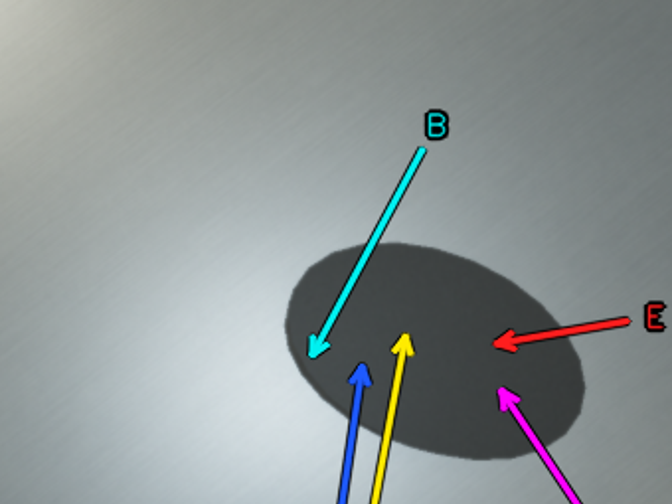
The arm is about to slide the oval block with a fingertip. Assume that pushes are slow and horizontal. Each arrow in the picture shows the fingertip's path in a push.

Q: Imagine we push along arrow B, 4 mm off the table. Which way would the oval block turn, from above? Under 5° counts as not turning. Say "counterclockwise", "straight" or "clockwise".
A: counterclockwise
